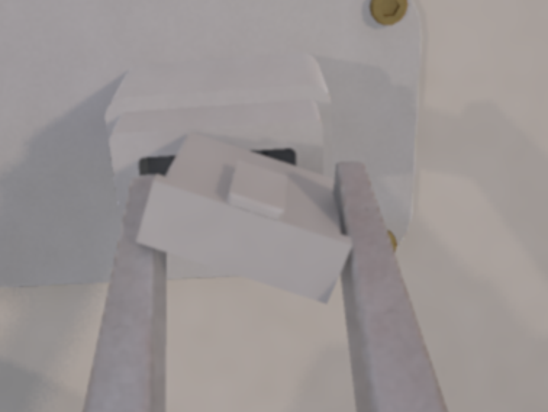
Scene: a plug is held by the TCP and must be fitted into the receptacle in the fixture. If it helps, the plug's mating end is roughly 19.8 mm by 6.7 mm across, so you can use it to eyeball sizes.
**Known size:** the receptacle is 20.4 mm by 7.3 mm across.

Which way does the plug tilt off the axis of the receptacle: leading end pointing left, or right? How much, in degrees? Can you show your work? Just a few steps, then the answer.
Leading end at (254, 178)
20 mm back along its center line: (243, 238)
If it were straight, that would be at (256, 247)
The difference has a component of 13.7 px left
At about 9.48 px/mm, that's 13.7 / 9.48 = 1.4 mm
Its rear end leans asin(1.4 / 20) = 4° that way, so its leading end points right
Answer: Right, 4 degrees
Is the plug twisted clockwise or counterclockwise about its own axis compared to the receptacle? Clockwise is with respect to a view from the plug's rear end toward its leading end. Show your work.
Across its leading end, its midline runs from (181, 154) to (327, 202)
Matched to the receptacle, that would run from (178, 181) to (332, 176)
So it's rolled about 21° clockwise
Answer: Clockwise
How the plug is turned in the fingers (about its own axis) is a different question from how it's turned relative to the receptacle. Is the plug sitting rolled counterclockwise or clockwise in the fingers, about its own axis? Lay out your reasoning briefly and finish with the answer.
Across its leading end, its midline runs from (181, 154) to (327, 202)
Square in the fingers, that would run from (178, 181) to (332, 175)
So it's rolled about 21° clockwise
Answer: Clockwise
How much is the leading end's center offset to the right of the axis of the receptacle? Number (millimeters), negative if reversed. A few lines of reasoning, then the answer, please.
Leading end at (254, 178), receptacle at (218, 179)
Gap along the axis ≈ 1.0 mm
Pushed straight in, it lands at (254, 176)
Its miss has a component of 36.3 px right
Scale that way ≈ 7.71 px/mm
Offset = 36.3 / 7.71 = 4.7 mm
Answer: 4.7
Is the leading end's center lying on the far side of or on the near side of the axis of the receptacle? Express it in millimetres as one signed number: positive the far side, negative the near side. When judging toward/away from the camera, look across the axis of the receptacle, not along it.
-0.6
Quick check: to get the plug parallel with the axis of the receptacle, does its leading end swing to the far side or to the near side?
Near side
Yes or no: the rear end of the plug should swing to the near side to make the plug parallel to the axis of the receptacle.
No
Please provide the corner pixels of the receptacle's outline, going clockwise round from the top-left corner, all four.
(137, 157), (296, 147), (297, 201), (143, 209)
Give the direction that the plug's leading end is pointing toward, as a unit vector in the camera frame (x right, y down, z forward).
[0.12, -0.44, 0.89]
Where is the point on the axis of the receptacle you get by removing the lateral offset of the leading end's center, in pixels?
(217, 182)
